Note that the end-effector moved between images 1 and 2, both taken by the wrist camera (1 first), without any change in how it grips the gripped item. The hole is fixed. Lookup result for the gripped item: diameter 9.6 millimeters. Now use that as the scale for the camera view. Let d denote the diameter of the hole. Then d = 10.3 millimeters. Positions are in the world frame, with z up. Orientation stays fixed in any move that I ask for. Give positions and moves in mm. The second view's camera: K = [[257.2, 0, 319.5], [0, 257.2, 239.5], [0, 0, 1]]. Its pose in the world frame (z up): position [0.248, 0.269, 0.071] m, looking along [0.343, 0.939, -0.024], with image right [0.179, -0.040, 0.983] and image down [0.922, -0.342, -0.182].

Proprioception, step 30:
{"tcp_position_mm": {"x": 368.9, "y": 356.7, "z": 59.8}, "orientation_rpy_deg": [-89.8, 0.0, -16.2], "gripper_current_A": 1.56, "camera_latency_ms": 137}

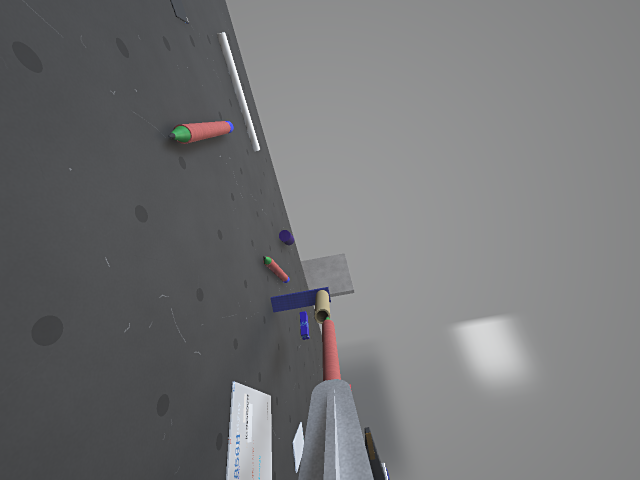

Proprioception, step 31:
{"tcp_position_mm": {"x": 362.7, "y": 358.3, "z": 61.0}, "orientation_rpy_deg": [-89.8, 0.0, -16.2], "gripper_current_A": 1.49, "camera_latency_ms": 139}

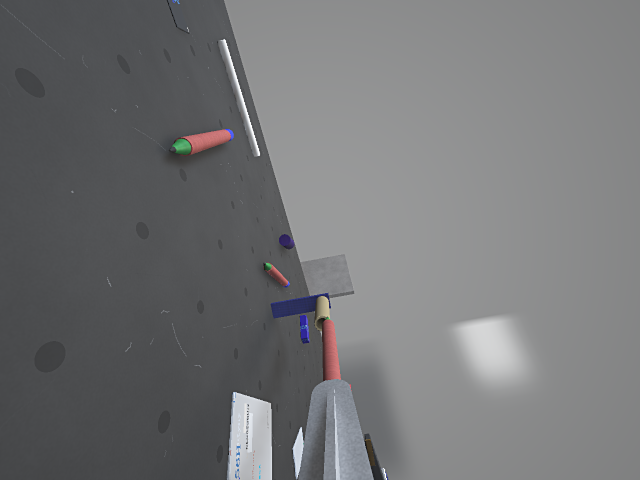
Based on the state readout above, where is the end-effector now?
{"x": 362.7, "y": 358.3, "z": 61.0}
